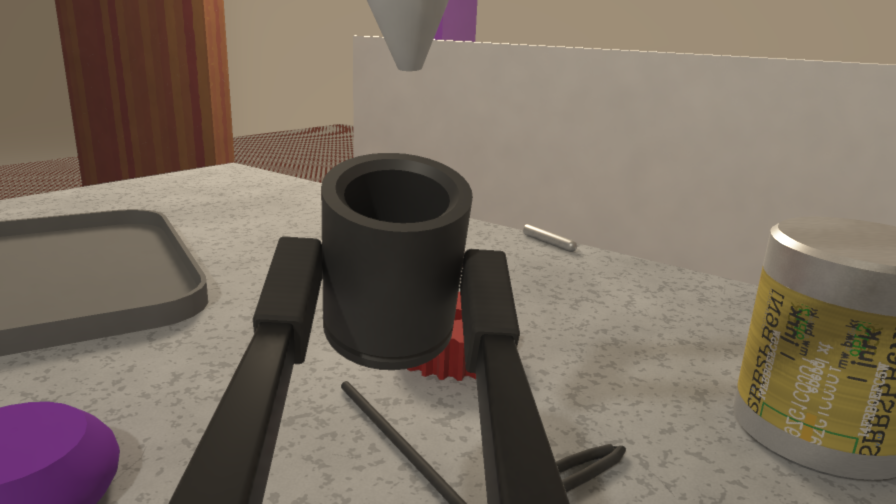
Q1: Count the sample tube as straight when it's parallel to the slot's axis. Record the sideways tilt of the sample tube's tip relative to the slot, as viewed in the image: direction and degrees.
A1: Right, 6°

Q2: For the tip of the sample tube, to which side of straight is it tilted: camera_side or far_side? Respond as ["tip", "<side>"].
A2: ["tip", "camera_side"]

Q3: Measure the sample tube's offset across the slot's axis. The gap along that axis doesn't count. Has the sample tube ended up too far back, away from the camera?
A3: Yes
